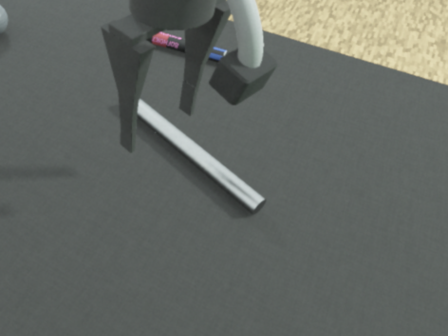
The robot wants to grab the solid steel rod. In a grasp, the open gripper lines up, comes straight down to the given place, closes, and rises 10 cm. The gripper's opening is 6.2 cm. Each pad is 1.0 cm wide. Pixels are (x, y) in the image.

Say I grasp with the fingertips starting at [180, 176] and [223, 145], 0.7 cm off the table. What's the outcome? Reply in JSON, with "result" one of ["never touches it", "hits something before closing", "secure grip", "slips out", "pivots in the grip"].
{"result": "secure grip"}
